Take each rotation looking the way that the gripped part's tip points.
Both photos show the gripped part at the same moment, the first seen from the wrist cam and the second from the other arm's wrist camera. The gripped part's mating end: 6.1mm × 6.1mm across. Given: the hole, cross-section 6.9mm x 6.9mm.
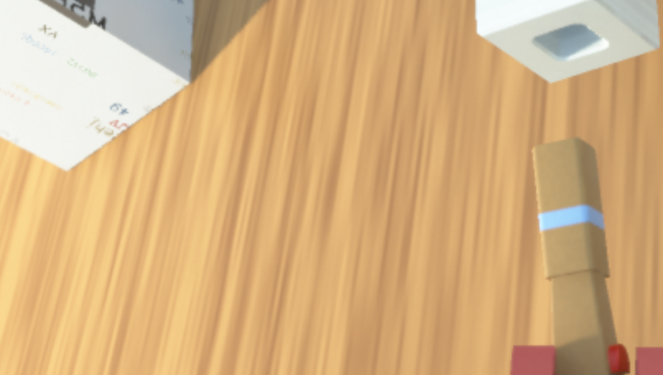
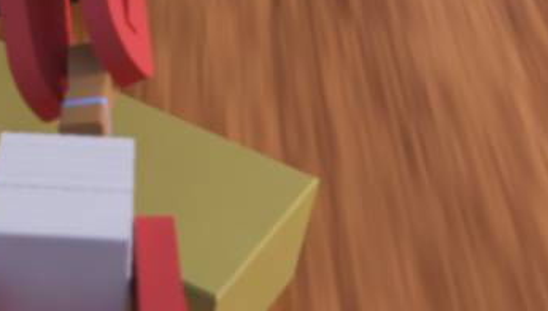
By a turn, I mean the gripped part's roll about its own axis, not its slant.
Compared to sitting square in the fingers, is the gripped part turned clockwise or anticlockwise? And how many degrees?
Anticlockwise, 20.3°
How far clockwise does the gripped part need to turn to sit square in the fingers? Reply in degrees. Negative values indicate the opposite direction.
20.3
